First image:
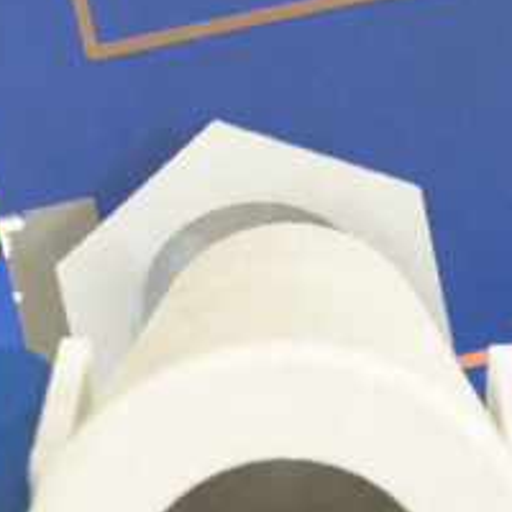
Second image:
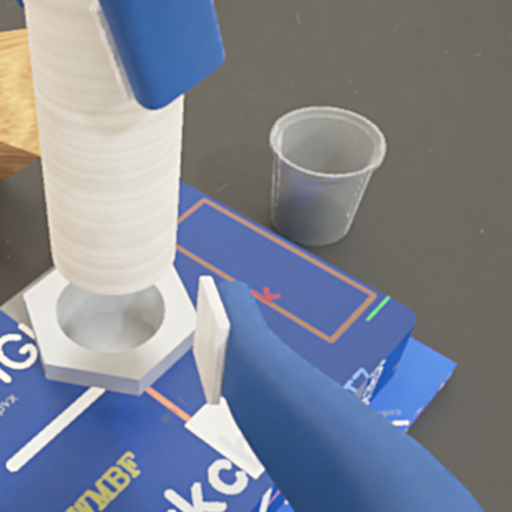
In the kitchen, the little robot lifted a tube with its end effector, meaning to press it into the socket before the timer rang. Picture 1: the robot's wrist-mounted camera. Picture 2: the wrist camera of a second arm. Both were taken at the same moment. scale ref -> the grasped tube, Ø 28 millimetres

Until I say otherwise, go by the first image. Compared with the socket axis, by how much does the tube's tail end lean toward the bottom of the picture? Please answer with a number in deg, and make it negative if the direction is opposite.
0

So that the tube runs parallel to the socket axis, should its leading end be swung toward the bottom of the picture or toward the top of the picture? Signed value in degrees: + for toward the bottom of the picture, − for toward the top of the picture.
0

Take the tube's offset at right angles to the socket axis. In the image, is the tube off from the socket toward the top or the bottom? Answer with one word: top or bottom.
bottom

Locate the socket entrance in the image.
(260, 331)

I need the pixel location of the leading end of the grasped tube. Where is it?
(290, 367)

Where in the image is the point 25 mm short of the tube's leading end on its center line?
(289, 404)

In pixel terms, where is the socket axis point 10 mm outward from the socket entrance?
(258, 342)

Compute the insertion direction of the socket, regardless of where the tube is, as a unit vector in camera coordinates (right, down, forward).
[-0.01, -0.13, 0.99]

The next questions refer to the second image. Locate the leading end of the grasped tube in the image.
(113, 248)

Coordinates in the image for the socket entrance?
(110, 308)

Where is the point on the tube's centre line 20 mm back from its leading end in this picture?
(111, 182)

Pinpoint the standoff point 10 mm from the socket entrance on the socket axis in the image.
(109, 282)

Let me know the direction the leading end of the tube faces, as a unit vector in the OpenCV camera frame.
[0.06, 0.66, 0.75]

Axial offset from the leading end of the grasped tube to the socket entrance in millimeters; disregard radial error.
24.9 mm

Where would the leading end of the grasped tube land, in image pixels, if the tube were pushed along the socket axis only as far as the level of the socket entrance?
(115, 317)

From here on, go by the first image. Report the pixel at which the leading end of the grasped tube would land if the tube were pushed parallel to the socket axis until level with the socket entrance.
(290, 338)
